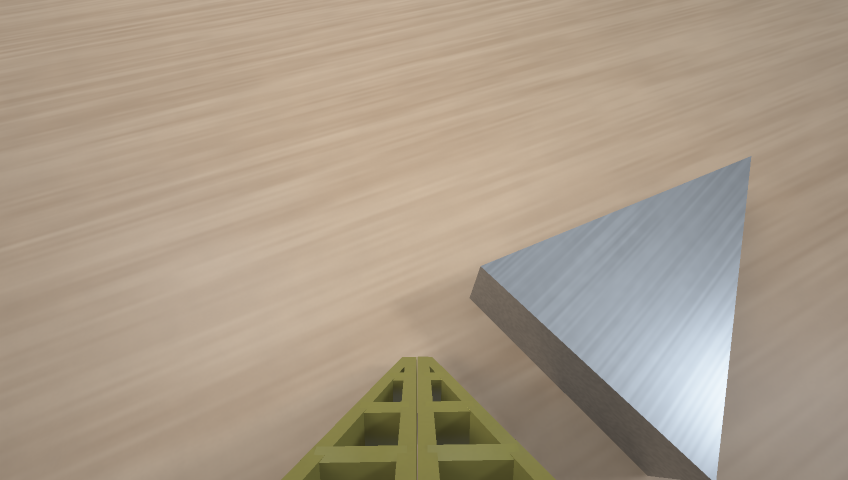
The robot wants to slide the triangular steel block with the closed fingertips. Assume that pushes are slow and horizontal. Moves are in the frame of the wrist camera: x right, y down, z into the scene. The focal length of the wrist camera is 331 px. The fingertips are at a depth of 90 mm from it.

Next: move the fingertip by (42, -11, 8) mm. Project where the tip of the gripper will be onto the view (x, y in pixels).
(558, 316)

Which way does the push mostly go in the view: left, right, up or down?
right

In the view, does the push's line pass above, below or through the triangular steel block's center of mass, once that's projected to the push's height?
Through it

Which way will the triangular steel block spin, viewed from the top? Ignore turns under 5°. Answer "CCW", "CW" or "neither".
neither

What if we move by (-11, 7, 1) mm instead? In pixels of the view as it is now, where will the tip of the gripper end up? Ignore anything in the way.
(376, 389)

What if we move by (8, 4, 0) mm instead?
(446, 379)
